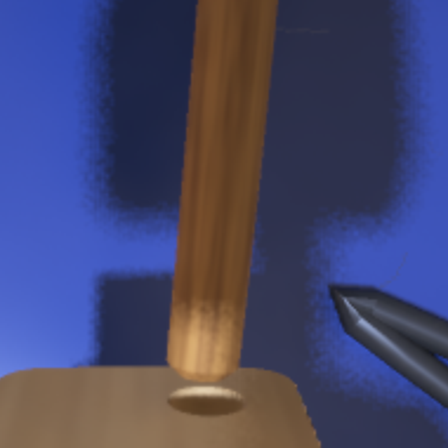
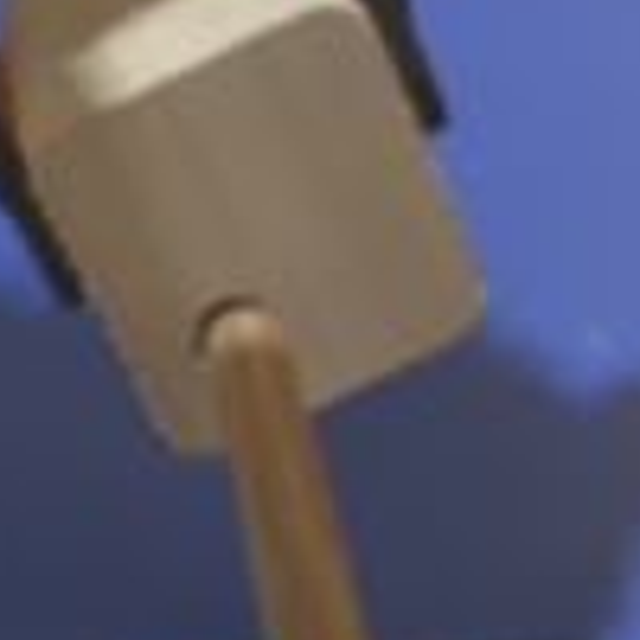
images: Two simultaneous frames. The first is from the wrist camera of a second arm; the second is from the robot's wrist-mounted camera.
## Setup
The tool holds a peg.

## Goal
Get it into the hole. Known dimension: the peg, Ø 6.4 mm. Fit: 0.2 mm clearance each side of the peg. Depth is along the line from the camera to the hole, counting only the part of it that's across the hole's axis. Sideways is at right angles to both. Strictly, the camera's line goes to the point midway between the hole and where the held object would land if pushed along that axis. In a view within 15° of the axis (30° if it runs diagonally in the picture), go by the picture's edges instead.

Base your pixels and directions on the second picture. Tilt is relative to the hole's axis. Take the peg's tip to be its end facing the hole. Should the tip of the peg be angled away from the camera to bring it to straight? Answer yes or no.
yes

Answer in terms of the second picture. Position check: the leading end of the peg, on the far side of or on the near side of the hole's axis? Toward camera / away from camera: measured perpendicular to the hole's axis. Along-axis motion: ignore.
near side

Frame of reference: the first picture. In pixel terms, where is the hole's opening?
(207, 400)

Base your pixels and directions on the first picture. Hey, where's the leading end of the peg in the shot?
(201, 374)

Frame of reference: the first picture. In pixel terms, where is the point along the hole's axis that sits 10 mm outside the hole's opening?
(210, 295)

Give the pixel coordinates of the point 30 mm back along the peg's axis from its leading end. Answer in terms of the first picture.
(234, 32)

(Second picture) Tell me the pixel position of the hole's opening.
(236, 337)

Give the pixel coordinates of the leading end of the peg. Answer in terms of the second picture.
(243, 337)

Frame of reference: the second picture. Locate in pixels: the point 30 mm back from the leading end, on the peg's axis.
(297, 559)

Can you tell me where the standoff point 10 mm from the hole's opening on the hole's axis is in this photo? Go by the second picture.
(259, 395)

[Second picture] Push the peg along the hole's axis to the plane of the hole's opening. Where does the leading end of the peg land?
(237, 320)

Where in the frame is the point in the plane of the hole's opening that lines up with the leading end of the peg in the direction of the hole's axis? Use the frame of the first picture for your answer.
(200, 406)

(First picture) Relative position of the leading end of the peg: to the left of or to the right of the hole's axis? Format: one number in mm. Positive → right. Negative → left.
-0.6
